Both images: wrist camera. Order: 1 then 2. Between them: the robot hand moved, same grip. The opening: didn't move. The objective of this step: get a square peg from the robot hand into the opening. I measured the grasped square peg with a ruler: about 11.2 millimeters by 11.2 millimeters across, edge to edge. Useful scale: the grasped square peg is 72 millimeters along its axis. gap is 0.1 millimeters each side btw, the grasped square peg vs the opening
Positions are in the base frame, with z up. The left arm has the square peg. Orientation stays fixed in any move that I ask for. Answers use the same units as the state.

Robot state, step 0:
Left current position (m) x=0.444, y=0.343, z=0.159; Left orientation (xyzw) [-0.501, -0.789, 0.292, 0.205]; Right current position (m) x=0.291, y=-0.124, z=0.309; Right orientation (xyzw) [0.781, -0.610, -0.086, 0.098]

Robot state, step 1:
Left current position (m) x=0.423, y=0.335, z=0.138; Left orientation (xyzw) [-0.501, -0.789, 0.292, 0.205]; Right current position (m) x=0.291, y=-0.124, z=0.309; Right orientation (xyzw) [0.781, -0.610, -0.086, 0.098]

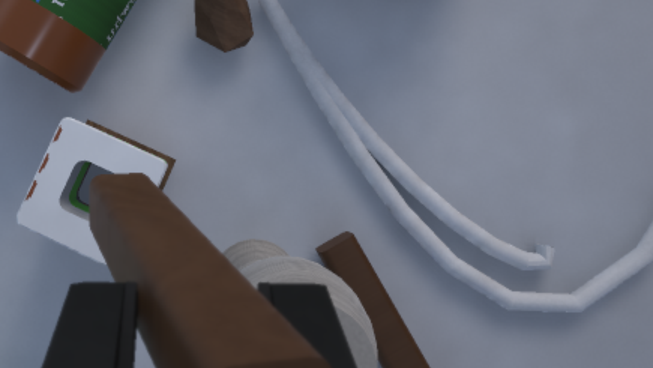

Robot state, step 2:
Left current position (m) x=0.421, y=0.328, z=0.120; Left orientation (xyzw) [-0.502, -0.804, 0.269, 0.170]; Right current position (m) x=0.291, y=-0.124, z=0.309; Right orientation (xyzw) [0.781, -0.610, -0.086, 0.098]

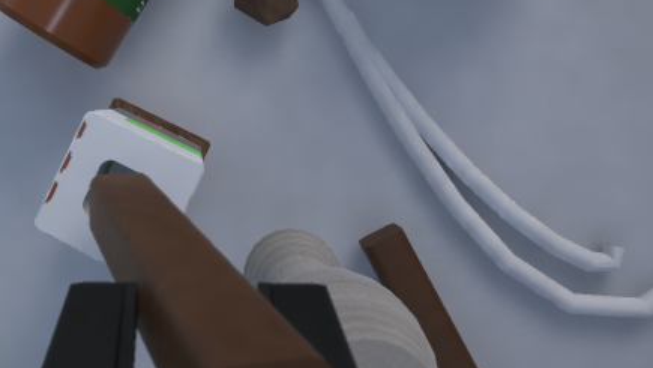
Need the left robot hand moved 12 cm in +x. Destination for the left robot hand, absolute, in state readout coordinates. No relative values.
x=0.541, y=0.328, z=0.120
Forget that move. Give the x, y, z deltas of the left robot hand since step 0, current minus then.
x=-0.023, y=-0.015, z=-0.039
